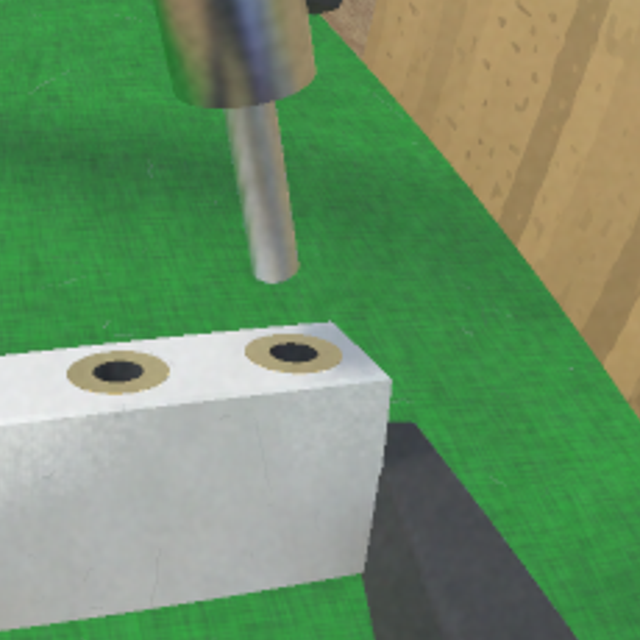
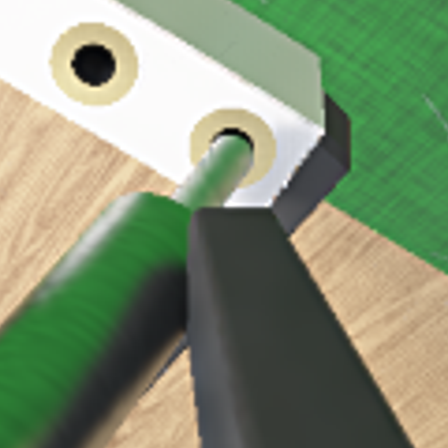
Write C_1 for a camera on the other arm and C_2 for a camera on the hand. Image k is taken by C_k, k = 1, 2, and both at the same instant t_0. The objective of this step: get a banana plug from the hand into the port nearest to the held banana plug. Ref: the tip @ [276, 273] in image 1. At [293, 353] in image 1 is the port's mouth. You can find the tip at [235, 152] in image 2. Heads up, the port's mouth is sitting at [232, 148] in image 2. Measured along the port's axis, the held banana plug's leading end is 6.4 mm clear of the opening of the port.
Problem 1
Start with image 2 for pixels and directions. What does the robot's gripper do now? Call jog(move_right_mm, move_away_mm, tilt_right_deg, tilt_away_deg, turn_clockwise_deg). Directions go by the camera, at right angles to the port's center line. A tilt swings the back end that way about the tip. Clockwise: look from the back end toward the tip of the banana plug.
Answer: jog(-0.3, 2.5, 18, -4, 0)
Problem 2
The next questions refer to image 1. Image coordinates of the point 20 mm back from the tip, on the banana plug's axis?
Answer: [239, 54]
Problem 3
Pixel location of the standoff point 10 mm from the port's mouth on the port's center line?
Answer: [298, 240]
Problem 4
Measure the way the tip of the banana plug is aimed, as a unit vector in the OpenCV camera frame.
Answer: [0.21, 0.70, 0.68]
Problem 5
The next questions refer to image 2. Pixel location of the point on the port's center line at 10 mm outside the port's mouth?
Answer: [228, 196]
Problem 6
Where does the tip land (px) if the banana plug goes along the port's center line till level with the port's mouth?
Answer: [237, 123]
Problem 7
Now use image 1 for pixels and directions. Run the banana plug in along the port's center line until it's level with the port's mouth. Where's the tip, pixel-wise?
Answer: [273, 343]
